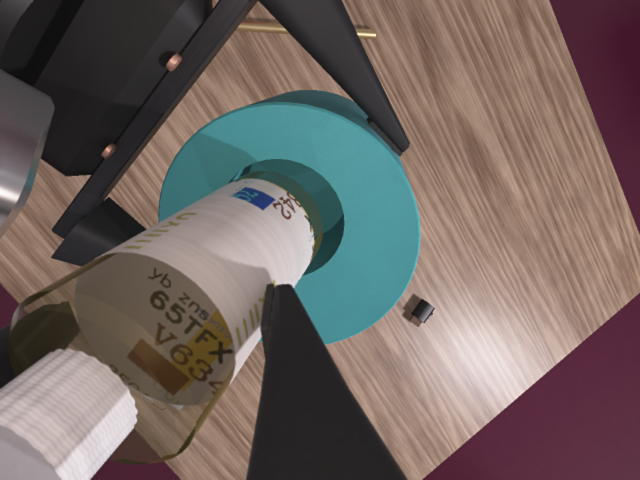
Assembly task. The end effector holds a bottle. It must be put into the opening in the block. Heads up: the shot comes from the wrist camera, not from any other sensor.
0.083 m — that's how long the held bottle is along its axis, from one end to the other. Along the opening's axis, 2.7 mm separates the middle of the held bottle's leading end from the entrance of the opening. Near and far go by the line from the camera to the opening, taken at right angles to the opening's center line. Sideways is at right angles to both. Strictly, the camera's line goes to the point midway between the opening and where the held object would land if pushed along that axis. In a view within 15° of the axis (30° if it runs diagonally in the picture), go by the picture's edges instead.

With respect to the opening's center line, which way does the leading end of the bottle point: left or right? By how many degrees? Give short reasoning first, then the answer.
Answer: Leading end at (272, 222)
50 mm back along its center line: (175, 313)
If it were straight, that would be at (217, 317)
The difference has a component of 39.0 px left
At about 5.27 px/mm, that's 39.0 / 5.27 = 7.4 mm
Its rear end leans asin(7.4 / 50) = 9° that way, so its leading end points right
Answer: 9° right
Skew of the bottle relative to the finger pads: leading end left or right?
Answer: Right
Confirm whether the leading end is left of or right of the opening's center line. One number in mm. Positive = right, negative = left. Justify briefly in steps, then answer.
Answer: Leading end at (272, 222), opening at (280, 222)
Gap along the axis ≈ 2.7 mm
Pushed straight in, it lands at (274, 219)
Its miss has a component of 7.0 px left
Scale that way ≈ 3.22 px/mm
Offset = 7.0 / 3.22 = 2.2 mm
Answer: -2.2
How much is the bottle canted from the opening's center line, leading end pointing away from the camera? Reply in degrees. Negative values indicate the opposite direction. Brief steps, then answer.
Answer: Leading end at (272, 222)
50 mm back along its center line: (175, 313)
If it were straight, that would be at (217, 317)
The difference has a component of 18.6 px away from the camera
At about 4.08 px/mm, that's 18.6 / 4.08 = 4.6 mm
Its rear end leans asin(4.6 / 50) = 5° that way, so its leading end points toward the camera
Answer: -5
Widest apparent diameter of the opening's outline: 127 px
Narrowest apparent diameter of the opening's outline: 115 px
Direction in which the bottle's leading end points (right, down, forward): [0.27, -0.40, 0.88]
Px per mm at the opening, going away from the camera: 2.9
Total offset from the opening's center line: 2.2 mm
